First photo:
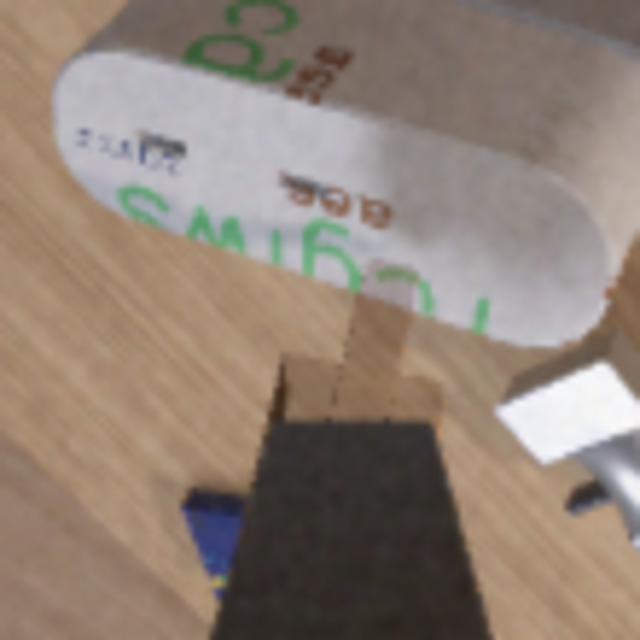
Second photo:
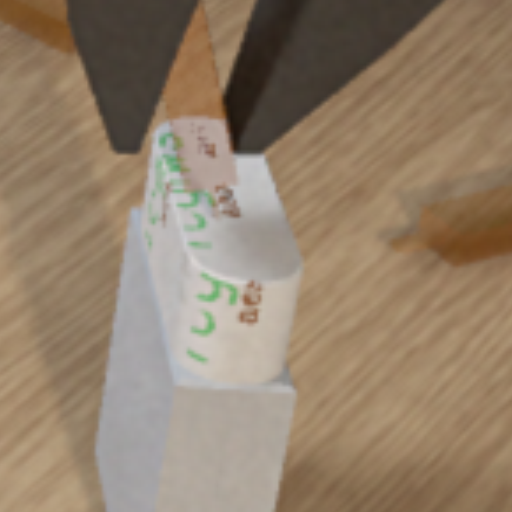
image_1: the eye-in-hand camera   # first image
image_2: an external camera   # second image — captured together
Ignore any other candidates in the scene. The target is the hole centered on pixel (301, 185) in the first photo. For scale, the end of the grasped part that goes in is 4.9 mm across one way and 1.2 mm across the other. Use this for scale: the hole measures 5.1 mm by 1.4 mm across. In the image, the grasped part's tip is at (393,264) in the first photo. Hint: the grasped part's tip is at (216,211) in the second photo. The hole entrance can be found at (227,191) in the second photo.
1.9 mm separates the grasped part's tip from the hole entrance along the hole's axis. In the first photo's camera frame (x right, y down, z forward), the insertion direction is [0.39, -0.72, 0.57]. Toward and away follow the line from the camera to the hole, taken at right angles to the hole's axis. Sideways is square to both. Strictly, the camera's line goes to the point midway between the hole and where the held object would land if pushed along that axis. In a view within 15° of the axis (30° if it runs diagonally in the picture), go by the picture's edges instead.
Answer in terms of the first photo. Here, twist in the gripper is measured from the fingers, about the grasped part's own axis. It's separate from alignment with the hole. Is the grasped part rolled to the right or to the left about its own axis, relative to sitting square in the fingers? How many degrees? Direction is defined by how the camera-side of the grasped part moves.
Hard to tell from this view: probably between 21° left and 10° right. A closer look or another angle would help.
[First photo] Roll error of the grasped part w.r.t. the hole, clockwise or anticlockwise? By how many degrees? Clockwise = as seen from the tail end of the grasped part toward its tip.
Can't tell exactly from this view: somewhere between 9° clockwise and 22° anticlockwise. A closer look or another angle would help.
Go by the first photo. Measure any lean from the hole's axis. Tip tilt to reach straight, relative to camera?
12° away from the camera.
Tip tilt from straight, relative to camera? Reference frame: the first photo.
12° toward the camera.
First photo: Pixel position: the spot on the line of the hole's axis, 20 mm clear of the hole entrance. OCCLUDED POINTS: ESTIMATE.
(201,319)
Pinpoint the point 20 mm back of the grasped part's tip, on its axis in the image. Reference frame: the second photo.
(200,135)
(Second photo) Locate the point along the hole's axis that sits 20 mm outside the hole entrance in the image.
(243,101)
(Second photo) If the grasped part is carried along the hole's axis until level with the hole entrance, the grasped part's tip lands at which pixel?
(215,220)
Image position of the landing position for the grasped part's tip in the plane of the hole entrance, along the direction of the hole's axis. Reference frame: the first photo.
(401,252)
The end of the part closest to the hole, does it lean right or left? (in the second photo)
It leans right.
